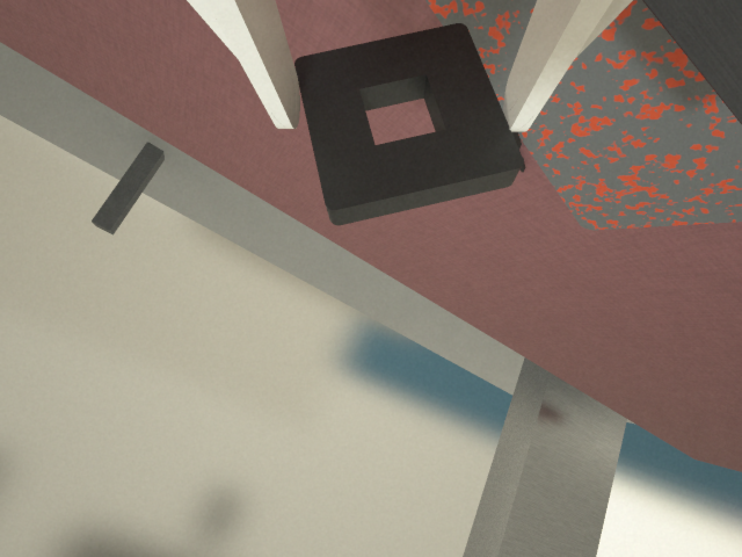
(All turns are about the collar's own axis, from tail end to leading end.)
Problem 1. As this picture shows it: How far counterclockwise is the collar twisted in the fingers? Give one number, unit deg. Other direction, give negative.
+16.0
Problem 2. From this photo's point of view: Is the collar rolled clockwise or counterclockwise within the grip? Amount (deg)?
16.0° counterclockwise
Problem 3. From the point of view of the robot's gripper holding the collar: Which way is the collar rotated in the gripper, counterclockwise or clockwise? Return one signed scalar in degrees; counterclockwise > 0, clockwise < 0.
+16.0
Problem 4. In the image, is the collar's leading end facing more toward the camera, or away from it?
Away
